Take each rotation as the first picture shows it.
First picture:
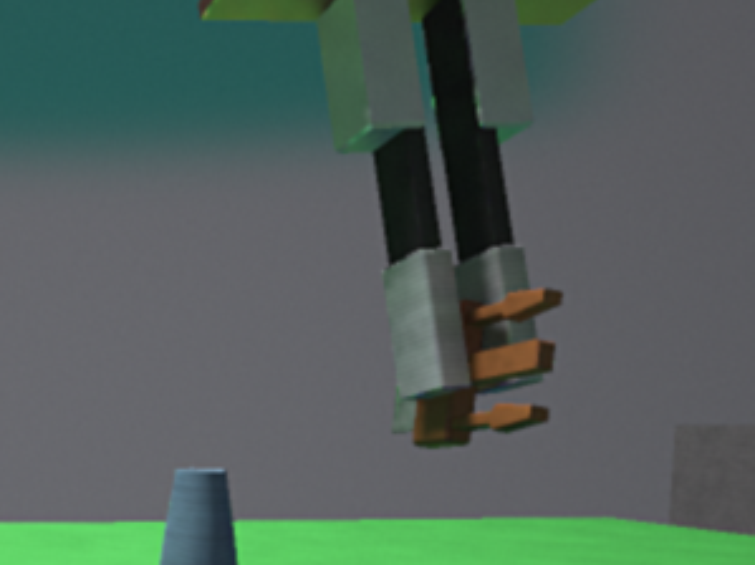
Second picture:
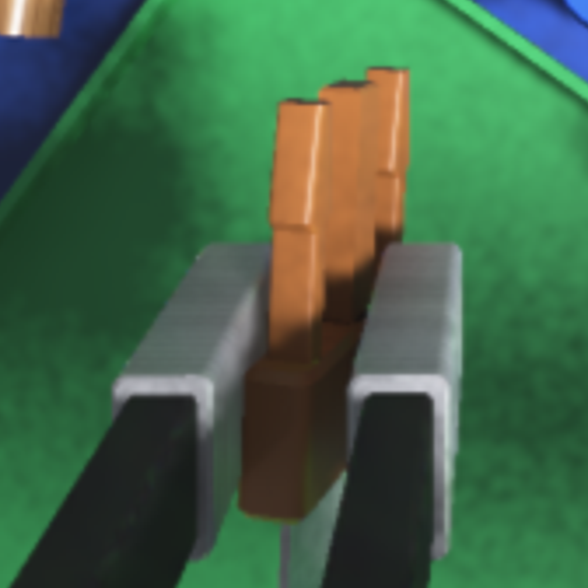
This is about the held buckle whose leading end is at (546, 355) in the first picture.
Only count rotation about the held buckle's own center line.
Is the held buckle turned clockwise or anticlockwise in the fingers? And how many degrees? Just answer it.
clockwise, 13°
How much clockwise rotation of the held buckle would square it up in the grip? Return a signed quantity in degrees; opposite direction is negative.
-13
